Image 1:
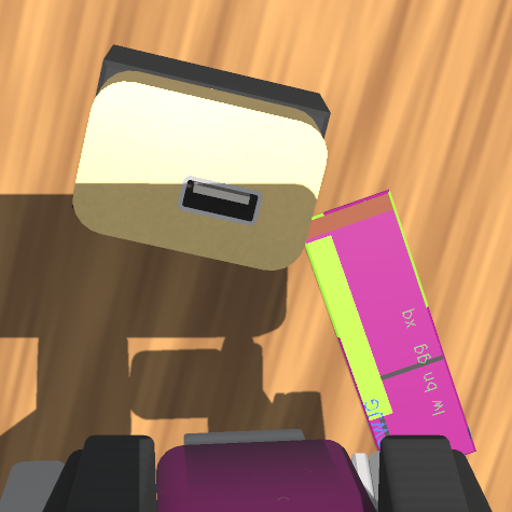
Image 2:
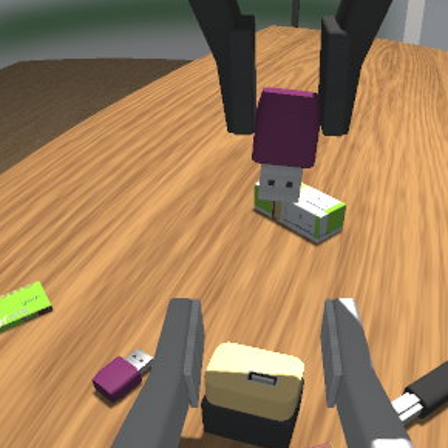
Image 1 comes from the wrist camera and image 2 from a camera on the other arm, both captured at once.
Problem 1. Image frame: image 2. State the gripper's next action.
Tilt the gripped USB stick's back end 3° to the left and 6° toward the viewer, pivoting on its tip. Turn it 14° clockwise, as seen from its back end. Shift the gripped USB stick 2 mm to the left and 5 mm away from the viewer. Then slide it straight in.
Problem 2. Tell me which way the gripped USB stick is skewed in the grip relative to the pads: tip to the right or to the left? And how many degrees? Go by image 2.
6° left
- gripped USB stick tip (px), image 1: (243, 451)
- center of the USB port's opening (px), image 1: (220, 200)
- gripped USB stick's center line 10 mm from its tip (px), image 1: (251, 486)
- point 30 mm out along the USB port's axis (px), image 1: (221, 249)
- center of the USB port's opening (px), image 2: (262, 378)
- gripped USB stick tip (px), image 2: (278, 198)
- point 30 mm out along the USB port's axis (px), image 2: (265, 328)
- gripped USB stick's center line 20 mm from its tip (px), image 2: (285, 134)
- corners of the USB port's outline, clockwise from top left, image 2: (250, 371), (277, 377), (274, 385), (246, 379)
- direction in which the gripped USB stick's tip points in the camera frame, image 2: [-0.10, 0.83, 0.56]
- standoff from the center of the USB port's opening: 88 mm
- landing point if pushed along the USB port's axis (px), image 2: (265, 387)
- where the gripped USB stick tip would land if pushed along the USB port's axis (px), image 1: (229, 228)
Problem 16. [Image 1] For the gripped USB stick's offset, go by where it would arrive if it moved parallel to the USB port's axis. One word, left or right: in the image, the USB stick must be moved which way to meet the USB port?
left
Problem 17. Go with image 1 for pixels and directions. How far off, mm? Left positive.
-2 mm
